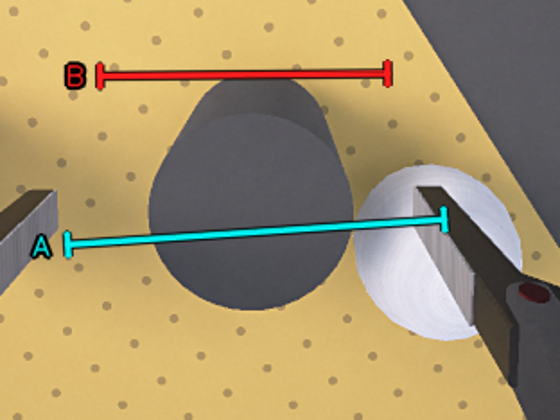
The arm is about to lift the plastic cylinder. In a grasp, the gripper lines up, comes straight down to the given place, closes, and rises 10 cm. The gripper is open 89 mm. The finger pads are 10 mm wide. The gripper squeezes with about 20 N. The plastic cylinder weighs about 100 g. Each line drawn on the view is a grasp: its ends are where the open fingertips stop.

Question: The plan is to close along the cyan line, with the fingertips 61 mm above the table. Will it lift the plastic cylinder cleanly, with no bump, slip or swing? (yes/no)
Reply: no
